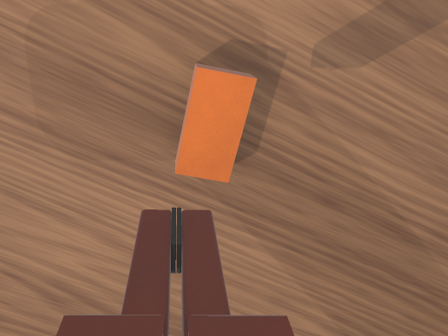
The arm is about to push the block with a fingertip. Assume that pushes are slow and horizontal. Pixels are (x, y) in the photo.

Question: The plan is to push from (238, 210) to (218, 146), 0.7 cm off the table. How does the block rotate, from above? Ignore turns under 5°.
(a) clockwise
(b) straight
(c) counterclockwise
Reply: b
